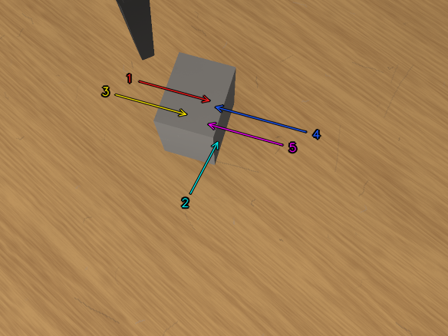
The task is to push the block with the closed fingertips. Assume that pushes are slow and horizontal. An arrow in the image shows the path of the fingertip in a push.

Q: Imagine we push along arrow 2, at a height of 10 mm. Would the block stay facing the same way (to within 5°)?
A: No.
